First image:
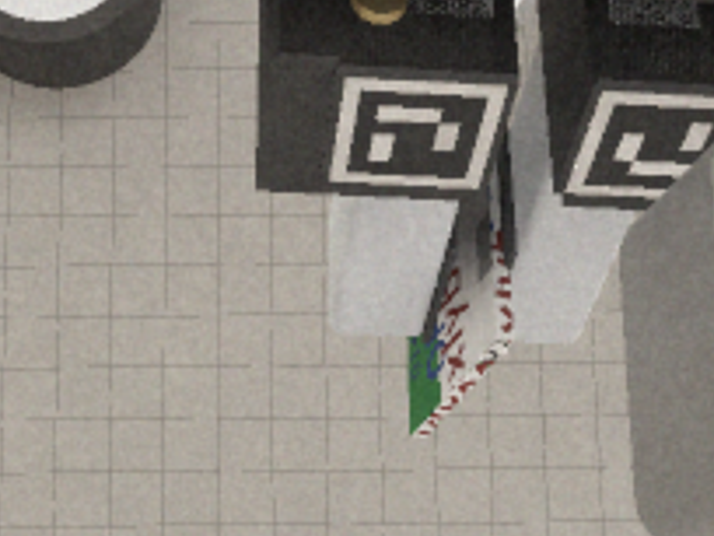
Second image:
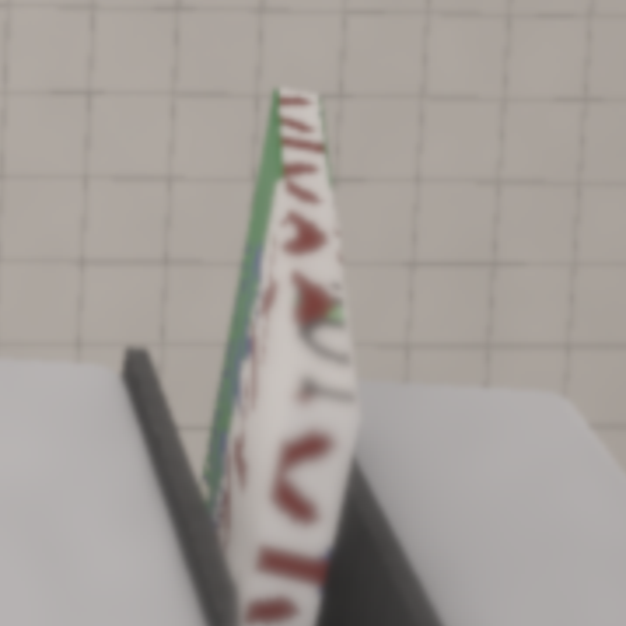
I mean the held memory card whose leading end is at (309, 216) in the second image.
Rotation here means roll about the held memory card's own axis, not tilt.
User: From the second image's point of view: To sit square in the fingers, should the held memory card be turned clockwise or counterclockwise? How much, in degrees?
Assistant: Counterclockwise, 16°
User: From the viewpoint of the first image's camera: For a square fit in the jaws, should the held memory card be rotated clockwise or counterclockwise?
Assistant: Counterclockwise
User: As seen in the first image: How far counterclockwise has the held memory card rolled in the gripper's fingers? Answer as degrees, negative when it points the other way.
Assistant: -16
